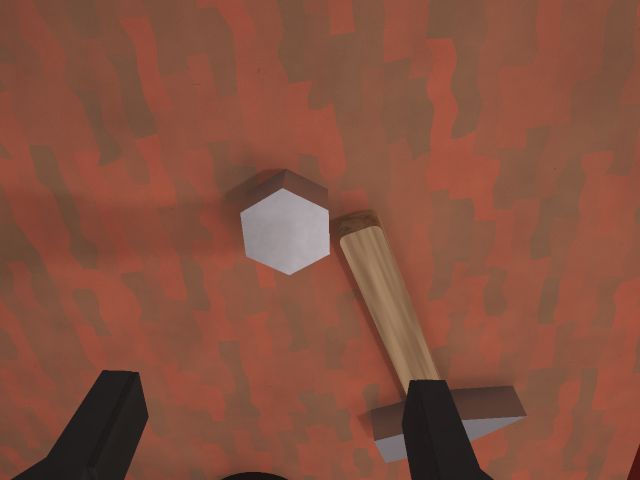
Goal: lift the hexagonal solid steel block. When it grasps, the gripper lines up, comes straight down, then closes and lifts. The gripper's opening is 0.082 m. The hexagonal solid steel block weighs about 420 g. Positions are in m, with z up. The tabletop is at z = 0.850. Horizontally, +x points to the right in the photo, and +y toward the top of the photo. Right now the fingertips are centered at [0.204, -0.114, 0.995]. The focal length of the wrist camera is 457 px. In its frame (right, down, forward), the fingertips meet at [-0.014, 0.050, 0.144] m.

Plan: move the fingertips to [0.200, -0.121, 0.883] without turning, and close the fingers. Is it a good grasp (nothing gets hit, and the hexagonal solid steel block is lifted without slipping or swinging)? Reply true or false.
false
